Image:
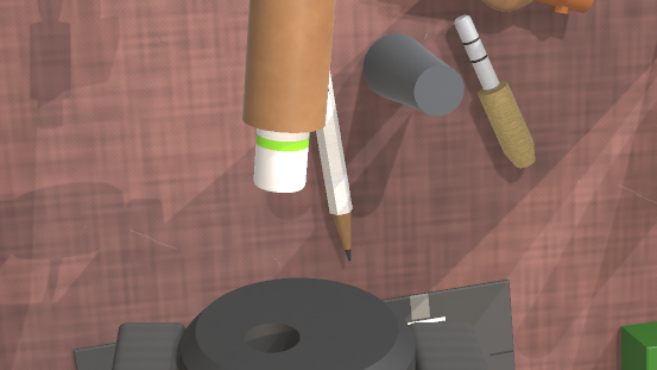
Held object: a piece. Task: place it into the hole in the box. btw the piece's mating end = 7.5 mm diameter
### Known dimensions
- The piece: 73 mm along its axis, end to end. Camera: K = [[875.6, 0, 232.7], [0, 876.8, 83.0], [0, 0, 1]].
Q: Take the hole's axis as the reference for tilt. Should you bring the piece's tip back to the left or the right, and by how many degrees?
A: The right, 6°
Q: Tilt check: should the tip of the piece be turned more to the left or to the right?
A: right
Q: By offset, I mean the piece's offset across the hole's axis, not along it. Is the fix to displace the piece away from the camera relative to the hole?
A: No
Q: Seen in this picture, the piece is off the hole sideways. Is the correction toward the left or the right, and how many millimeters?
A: Toward the left, 2.0 mm
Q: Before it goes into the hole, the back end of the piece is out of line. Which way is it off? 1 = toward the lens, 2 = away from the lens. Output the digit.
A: 2
